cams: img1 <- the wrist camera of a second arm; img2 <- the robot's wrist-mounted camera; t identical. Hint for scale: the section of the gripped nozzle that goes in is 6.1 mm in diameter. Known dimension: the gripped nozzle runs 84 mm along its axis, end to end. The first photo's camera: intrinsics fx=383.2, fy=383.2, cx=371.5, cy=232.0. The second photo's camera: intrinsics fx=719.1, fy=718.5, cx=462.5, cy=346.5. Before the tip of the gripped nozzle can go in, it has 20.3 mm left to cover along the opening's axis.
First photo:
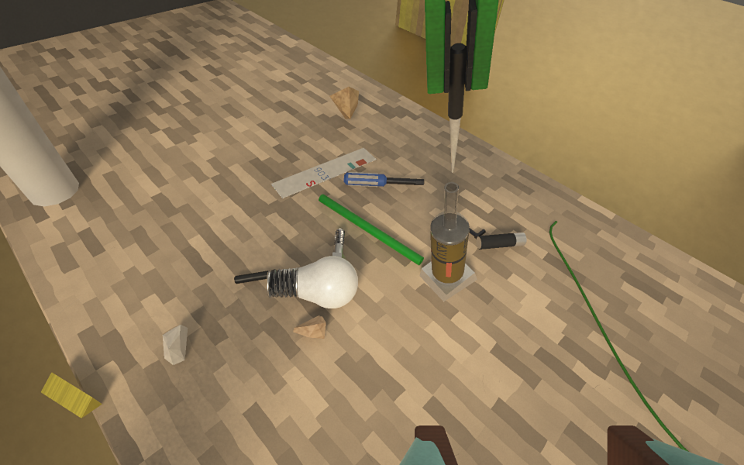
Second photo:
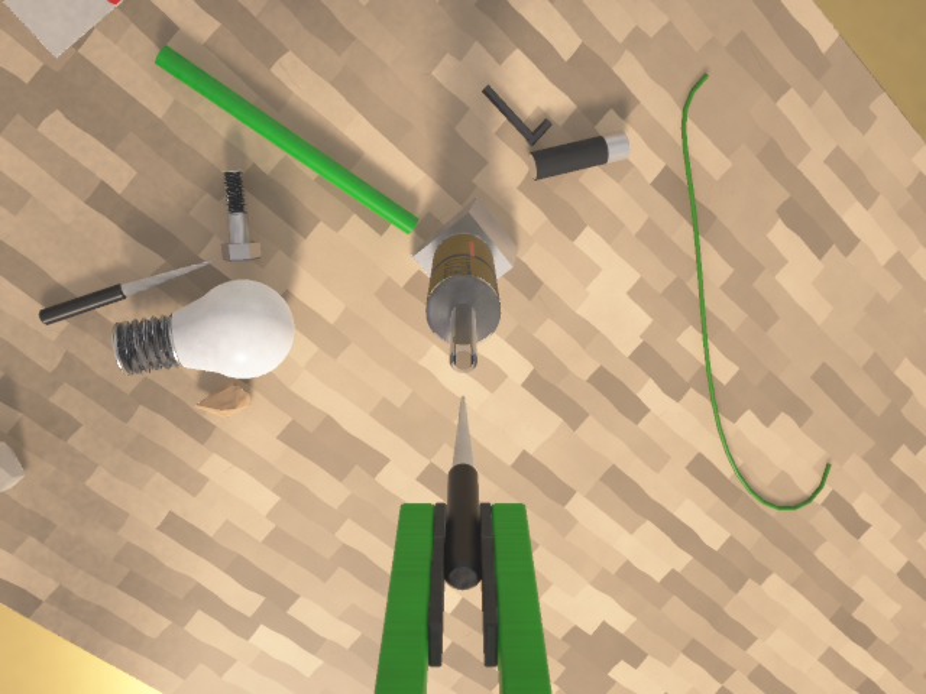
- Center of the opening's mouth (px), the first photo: (451, 187)
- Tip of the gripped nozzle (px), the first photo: (452, 171)
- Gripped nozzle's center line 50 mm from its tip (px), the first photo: (455, 107)
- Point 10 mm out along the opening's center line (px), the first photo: (451, 177)
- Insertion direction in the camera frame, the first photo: [0.15, 0.53, 0.83]
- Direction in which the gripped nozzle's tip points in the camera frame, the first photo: [0.15, 0.53, 0.83]
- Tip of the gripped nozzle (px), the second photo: (462, 397)
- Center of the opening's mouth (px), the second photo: (463, 360)
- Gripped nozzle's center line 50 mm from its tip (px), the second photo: (462, 486)
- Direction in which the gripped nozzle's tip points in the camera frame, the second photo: [0.00, -0.37, 0.93]
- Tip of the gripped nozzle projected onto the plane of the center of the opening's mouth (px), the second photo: (462, 371)
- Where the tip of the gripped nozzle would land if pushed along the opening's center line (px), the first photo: (451, 192)
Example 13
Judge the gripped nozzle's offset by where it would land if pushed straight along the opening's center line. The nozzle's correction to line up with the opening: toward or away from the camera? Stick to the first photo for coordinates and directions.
Away
